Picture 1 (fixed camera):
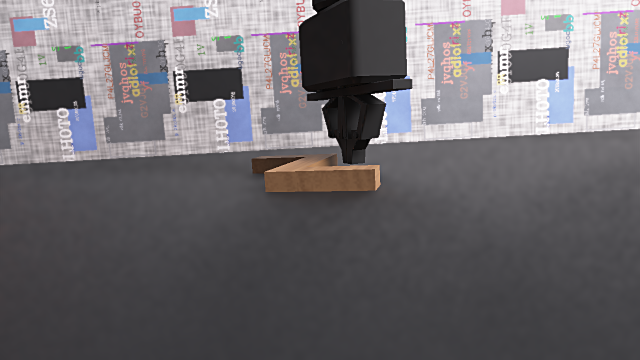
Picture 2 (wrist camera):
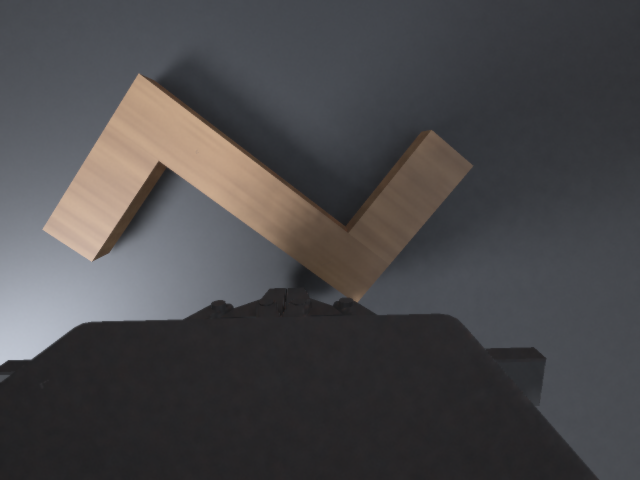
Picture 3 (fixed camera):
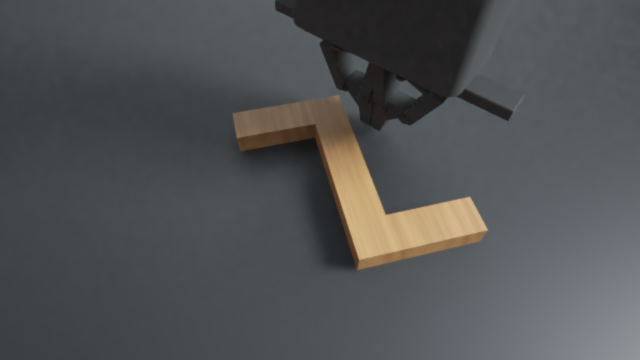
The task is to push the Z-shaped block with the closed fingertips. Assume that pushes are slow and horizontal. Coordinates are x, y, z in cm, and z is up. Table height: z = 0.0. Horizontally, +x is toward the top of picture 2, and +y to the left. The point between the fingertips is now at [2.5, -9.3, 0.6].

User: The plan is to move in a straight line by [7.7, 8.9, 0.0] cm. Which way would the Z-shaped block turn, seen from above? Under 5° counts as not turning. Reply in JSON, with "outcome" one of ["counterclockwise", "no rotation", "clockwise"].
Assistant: {"outcome": "clockwise"}
